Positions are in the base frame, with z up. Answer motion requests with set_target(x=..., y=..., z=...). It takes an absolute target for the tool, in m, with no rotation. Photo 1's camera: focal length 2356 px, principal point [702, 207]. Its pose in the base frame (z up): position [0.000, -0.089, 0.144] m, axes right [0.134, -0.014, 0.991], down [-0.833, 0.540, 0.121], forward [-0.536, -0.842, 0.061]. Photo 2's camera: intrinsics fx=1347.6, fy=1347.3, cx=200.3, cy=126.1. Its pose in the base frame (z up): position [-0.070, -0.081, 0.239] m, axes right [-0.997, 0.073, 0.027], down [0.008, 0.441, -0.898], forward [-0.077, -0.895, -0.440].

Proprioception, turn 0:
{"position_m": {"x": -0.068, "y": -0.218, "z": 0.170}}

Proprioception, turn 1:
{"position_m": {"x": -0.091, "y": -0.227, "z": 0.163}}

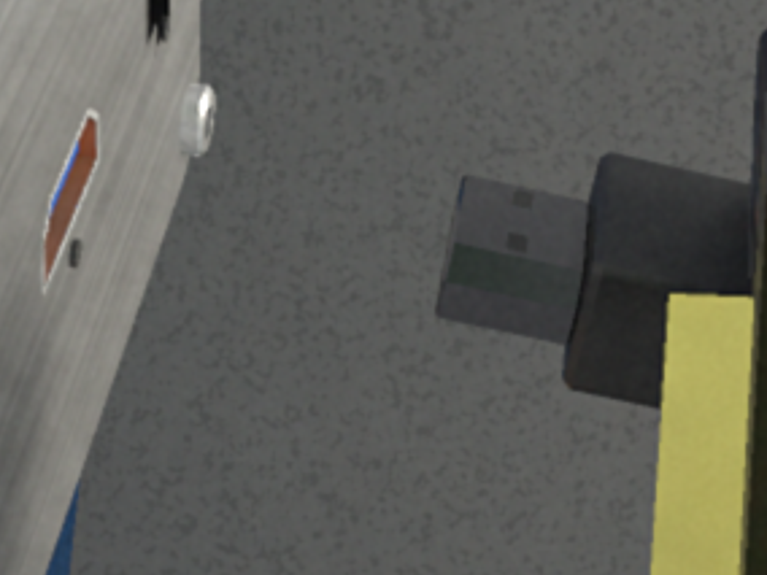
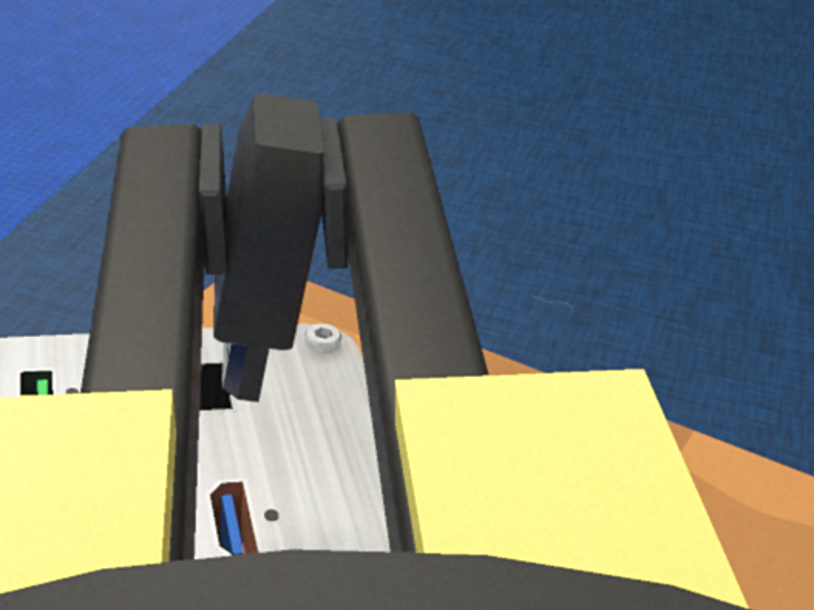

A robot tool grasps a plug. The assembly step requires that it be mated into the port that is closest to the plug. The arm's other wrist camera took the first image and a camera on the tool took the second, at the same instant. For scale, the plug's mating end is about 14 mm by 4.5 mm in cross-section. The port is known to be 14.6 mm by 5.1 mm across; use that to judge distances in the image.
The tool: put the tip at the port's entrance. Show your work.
Now at {"x": -0.091, "y": -0.227, "z": 0.163}
Move by {"x": 0.000, "y": 0.000, "z": -0.025}
x: -0.091 + 0.000 = -0.091
y: -0.227 + 0.000 = -0.227
z: 0.163 - 0.025 = 0.138
Answer: set_target(x=-0.091, y=-0.227, z=0.138)
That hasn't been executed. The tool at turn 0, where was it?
{"x": -0.068, "y": -0.218, "z": 0.170}
